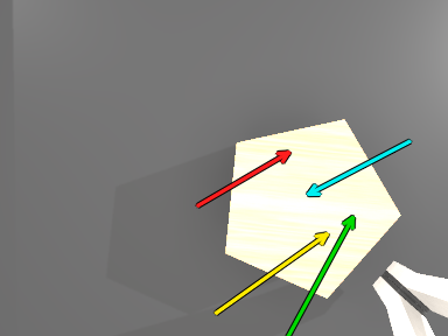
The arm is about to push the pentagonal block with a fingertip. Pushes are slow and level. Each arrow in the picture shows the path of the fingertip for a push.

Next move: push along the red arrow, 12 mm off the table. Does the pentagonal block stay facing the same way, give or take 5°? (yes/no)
no

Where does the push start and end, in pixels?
From [198, 205] to [288, 152]
